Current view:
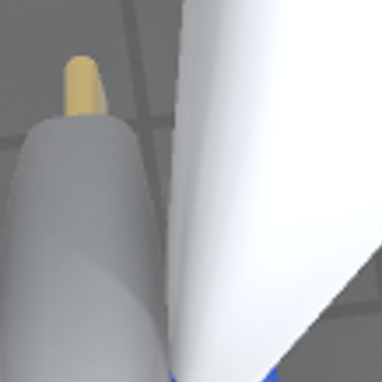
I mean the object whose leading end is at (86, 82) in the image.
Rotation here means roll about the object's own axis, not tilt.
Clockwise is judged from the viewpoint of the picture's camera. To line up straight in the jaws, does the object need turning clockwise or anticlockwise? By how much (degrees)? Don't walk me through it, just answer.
11.3° clockwise

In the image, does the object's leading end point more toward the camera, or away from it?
Away

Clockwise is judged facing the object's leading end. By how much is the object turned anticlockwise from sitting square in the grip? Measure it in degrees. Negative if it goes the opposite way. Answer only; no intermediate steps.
-11.3

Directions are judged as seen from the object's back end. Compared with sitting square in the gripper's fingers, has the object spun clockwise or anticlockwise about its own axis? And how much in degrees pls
11.3° anticlockwise
